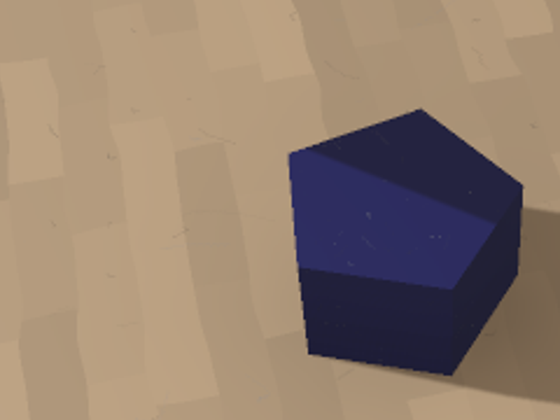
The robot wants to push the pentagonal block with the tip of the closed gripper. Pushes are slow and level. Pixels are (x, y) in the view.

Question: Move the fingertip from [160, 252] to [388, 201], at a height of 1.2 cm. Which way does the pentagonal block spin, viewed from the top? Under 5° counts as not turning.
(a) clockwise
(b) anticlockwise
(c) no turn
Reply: a

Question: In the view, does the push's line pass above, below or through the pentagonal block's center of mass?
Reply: Above it

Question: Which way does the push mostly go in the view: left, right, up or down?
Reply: right
